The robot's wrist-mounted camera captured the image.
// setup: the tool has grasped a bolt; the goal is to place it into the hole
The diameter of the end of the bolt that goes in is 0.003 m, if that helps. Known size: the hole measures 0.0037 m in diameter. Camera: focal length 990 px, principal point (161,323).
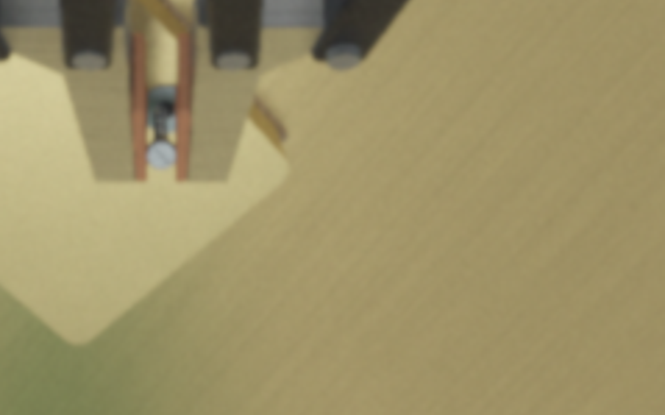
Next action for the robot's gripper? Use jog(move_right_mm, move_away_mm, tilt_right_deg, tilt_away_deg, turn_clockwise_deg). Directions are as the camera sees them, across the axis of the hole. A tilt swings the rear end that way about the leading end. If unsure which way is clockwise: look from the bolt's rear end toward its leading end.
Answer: jog(1.4, 0.0, -1, 1, 0)
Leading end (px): (159,113)
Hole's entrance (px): (165,110)
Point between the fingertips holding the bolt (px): (161,147)
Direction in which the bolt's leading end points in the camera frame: [-0.02, -0.51, 0.86]
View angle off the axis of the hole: 19.0°
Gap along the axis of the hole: 1.9 mm
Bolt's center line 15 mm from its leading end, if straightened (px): (159,139)
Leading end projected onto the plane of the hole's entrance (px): (159,110)
